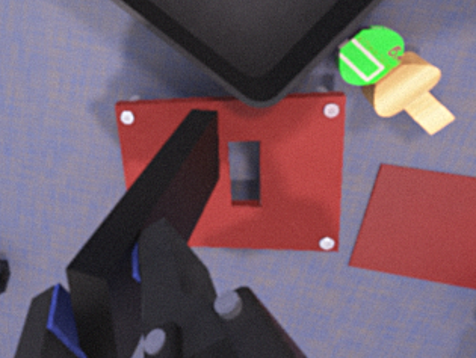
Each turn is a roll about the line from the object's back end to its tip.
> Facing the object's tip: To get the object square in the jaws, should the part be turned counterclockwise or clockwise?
Clockwise
